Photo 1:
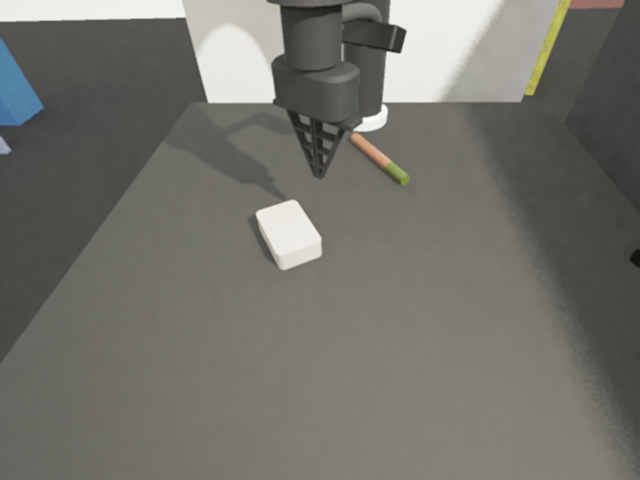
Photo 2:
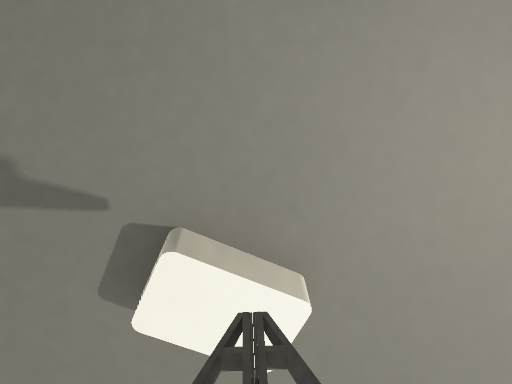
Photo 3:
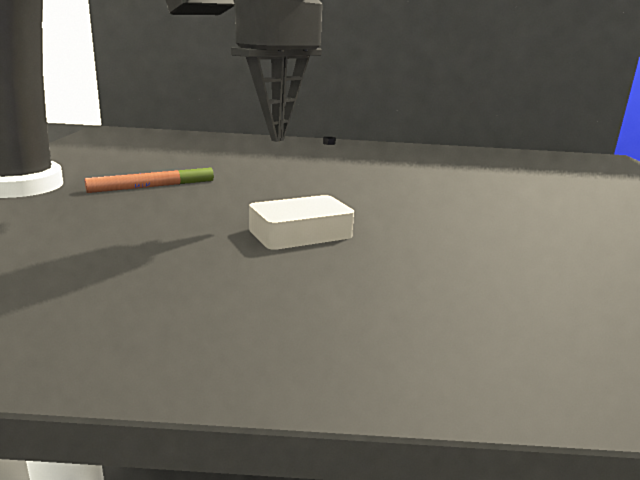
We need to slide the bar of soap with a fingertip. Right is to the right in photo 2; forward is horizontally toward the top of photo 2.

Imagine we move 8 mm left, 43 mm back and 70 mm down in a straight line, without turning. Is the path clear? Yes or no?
No
